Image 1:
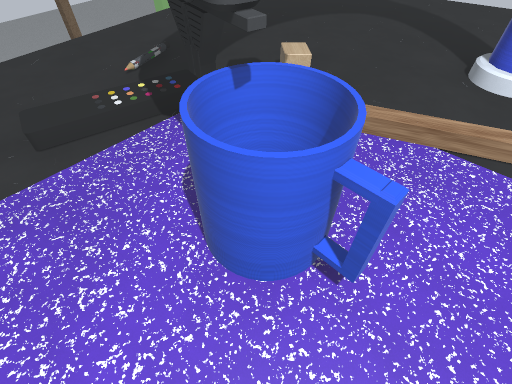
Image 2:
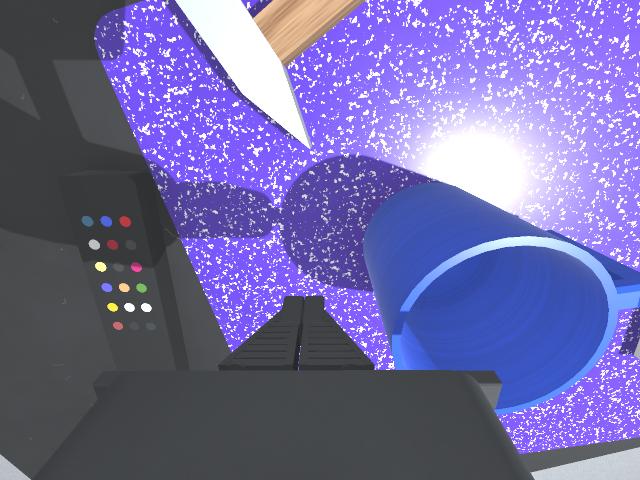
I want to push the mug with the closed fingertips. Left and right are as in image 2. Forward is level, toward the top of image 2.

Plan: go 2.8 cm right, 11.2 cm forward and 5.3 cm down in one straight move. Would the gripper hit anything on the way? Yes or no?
No
